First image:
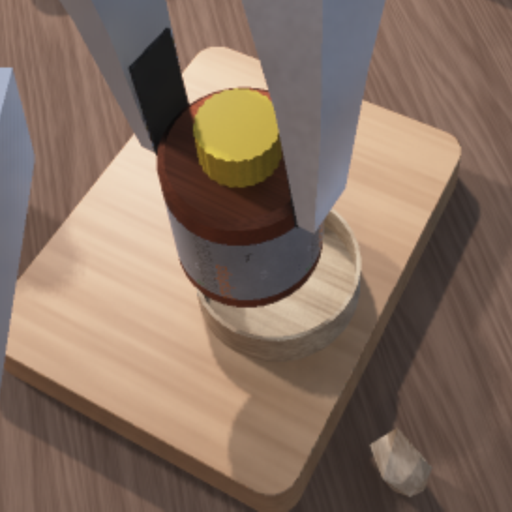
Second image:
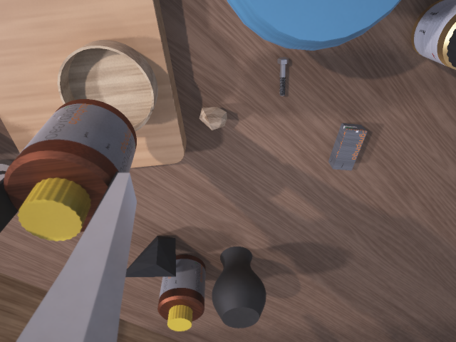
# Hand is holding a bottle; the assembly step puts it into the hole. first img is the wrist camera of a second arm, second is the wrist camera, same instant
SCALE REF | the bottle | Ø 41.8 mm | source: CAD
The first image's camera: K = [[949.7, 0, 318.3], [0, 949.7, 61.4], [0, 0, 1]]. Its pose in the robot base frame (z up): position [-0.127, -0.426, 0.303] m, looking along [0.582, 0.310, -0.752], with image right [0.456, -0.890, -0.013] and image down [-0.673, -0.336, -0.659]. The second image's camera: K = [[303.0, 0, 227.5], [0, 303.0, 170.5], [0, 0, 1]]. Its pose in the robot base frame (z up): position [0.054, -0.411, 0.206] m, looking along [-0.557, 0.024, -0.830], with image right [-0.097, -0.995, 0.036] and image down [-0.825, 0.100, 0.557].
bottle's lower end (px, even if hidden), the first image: (250, 241)
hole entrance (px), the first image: (276, 261)
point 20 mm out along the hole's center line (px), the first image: (273, 228)
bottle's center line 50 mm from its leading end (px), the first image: (240, 149)
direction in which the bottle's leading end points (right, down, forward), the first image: [0.00, 0.61, 0.79]
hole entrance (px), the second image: (106, 94)
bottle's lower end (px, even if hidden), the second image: (95, 135)
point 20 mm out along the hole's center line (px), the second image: (95, 108)
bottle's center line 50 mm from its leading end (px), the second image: (61, 200)
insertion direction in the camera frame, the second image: [-0.04, -0.56, 0.83]
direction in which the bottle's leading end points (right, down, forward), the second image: [-0.09, -0.59, 0.80]
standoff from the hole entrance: 28.7 mm
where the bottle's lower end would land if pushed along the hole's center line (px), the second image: (111, 113)
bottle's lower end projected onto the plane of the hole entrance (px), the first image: (256, 289)

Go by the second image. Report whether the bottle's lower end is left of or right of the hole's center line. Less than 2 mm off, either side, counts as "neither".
neither

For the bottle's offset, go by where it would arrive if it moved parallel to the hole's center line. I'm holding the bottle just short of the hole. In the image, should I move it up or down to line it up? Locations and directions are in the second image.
up

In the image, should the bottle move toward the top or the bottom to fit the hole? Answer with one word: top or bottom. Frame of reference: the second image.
top

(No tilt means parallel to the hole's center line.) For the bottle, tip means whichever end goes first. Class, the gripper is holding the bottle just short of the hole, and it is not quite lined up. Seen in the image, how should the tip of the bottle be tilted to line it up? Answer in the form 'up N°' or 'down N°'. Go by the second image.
down 3°

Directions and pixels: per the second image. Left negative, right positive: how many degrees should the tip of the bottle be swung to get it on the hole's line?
3°

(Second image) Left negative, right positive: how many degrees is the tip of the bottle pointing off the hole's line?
-3°

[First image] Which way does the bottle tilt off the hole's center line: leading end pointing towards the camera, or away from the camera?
away

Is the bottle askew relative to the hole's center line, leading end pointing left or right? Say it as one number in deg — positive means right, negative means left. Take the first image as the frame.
0
